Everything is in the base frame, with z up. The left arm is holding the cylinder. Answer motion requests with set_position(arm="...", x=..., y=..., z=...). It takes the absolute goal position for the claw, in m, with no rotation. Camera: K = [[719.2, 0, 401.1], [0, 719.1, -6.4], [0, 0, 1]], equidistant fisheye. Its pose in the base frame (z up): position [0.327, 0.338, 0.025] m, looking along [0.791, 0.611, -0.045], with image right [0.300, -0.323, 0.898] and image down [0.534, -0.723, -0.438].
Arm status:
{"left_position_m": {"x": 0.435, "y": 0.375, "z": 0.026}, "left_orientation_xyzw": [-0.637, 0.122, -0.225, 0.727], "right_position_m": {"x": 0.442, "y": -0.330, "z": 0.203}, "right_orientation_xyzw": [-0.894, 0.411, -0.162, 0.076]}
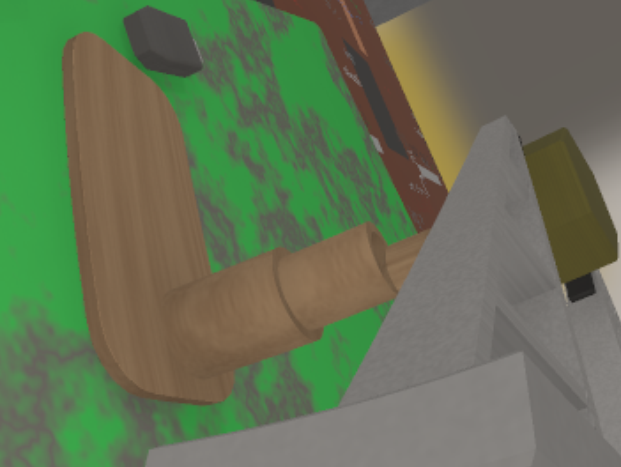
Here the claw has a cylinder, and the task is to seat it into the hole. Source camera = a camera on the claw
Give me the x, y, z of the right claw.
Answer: {"x": 0.442, "y": -0.330, "z": 0.203}
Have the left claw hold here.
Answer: set_position(arm="left", x=0.435, y=0.375, z=0.026)
